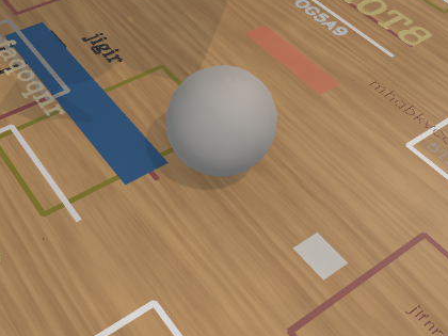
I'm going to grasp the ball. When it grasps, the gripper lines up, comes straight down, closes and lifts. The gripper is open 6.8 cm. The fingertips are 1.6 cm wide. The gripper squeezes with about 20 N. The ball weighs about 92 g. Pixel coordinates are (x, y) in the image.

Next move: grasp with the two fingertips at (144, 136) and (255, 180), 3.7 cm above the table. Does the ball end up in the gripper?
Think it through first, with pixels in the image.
Way in: clear.
The fingers overlap it by 1.4 cm from their tips.
They meet a corner or a slope.
That's too steep for friction to hold.
Answer: No.
